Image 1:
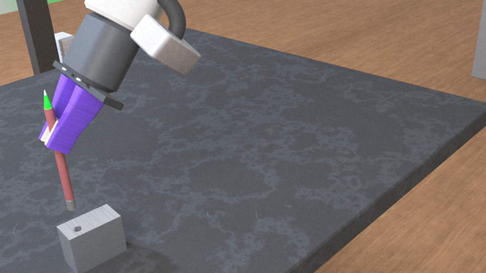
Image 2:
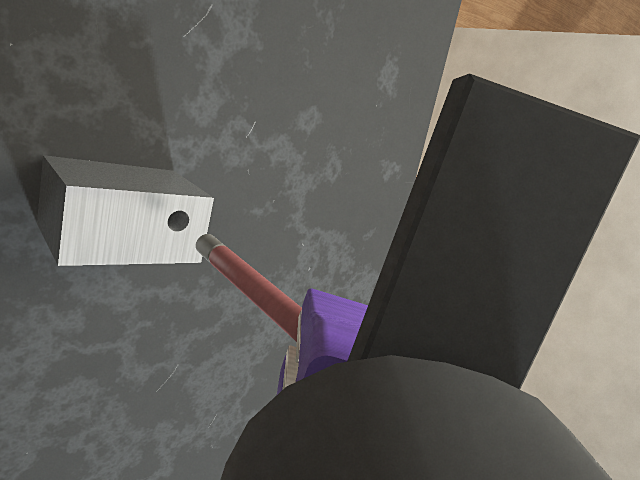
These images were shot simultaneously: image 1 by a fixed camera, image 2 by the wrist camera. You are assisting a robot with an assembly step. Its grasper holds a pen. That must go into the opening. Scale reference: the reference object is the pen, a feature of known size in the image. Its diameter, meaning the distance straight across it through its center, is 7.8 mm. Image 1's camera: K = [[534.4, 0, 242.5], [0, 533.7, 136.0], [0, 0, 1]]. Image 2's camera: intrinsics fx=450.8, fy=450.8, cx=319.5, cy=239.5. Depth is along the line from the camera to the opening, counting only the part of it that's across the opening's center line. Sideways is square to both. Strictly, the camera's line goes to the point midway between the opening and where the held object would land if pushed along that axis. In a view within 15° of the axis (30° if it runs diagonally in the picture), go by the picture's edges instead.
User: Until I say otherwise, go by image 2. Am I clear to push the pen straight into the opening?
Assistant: Yes. It's lined up and straight, so slide it straight in.
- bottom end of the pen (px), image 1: (72, 209)
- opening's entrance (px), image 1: (77, 228)
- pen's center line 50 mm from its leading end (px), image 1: (61, 162)
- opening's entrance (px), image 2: (178, 221)
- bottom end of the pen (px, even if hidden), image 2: (204, 242)
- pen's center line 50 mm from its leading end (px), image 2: (281, 309)
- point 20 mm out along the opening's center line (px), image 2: (200, 239)
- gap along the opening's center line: 23 mm
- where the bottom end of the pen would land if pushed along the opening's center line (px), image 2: (179, 221)
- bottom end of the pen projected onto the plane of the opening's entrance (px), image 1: (77, 229)
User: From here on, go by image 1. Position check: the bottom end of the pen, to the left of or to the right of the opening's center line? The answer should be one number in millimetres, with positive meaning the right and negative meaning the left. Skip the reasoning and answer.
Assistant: 0
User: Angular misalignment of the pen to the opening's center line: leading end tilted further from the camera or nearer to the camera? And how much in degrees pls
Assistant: 0 deg
